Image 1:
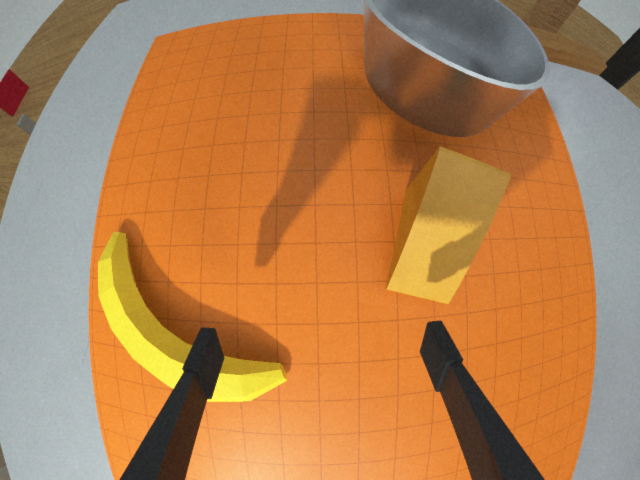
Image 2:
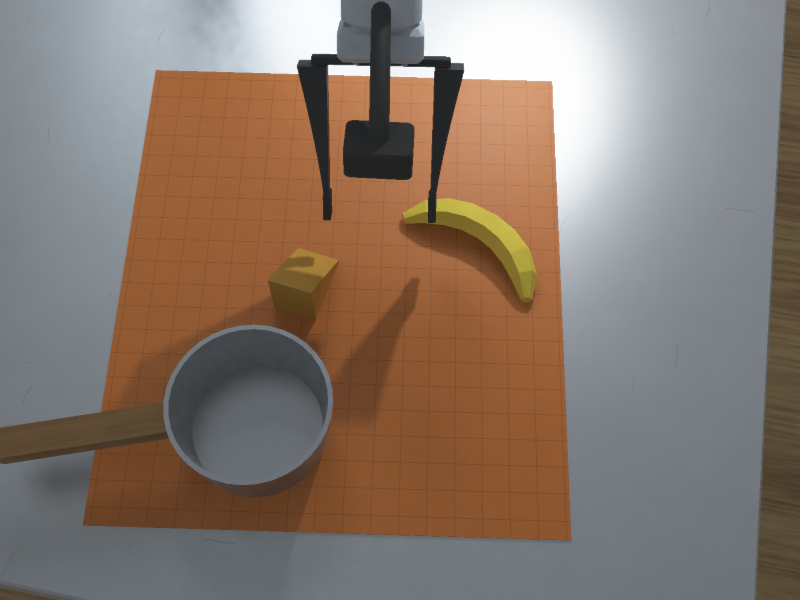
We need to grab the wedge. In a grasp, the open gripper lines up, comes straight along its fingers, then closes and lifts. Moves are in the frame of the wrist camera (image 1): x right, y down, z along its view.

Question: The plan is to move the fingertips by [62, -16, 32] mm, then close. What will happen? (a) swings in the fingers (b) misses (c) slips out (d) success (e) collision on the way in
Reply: c
